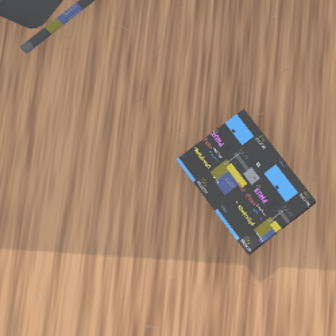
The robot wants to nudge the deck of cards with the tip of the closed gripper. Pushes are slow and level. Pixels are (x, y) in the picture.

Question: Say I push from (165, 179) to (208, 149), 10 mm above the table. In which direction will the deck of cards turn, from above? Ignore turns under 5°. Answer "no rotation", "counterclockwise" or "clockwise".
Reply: clockwise

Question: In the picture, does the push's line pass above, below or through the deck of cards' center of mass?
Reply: Above it
